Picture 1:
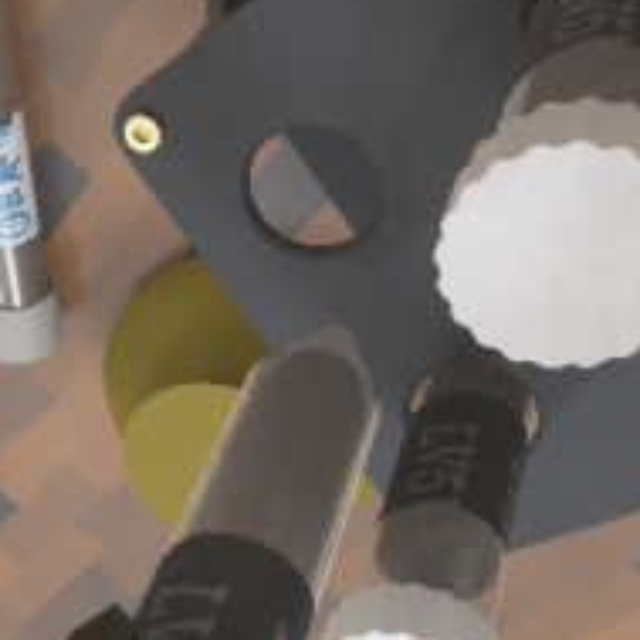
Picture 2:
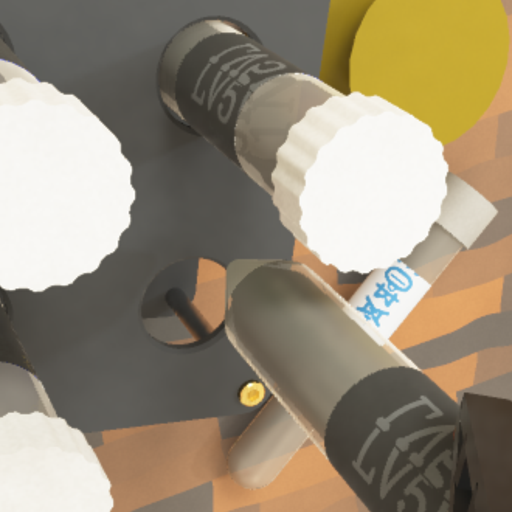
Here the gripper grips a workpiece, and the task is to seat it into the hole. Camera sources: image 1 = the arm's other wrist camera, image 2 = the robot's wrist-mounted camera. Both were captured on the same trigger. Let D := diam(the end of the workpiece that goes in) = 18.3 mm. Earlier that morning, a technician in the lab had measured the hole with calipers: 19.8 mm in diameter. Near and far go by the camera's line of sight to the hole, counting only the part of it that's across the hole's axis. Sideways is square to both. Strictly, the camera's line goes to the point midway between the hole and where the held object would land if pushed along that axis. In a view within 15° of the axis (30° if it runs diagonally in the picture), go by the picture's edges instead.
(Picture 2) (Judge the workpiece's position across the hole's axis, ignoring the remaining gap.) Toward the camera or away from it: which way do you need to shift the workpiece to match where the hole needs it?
Away
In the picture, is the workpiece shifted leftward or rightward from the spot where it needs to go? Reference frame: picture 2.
It's shifted rightward.
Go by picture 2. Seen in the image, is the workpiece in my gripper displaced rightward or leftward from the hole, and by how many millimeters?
Rightward, 10.9 mm
